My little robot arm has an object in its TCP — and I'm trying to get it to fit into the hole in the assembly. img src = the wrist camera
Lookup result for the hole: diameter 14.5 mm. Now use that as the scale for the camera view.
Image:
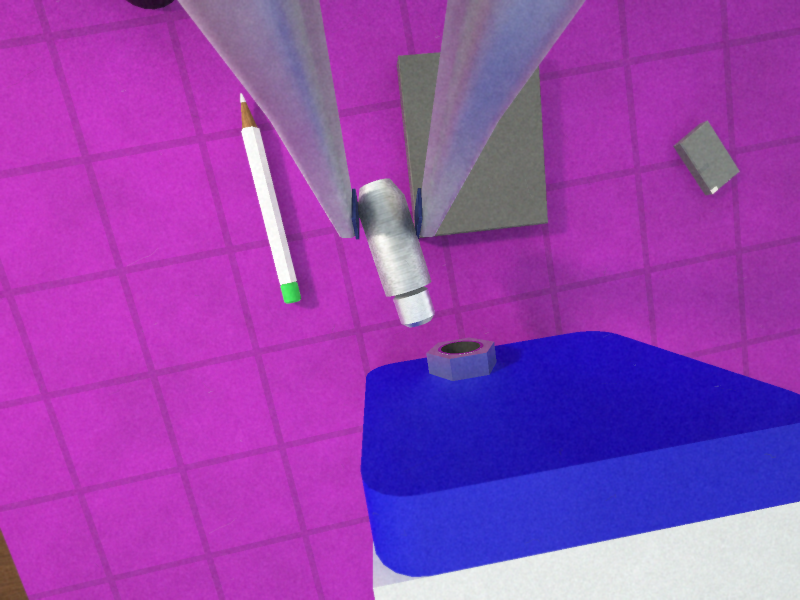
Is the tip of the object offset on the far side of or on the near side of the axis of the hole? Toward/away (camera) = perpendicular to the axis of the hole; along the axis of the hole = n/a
Far side
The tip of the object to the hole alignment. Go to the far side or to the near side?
Near side
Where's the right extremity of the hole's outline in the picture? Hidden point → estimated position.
(480, 344)
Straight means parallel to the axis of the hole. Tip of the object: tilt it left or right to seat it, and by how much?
Left by 9°
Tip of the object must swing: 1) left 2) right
1
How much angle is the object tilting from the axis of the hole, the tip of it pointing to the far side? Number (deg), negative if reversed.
+1
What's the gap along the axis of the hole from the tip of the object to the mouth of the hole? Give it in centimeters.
1.00 cm
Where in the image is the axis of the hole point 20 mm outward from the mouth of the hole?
(453, 294)
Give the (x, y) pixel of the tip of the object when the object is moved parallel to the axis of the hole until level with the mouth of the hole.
(423, 347)
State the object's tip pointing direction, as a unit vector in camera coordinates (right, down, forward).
[0.31, 0.94, 0.14]
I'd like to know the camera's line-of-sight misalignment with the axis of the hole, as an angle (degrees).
73
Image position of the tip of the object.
(419, 322)
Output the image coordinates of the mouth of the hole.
(460, 347)
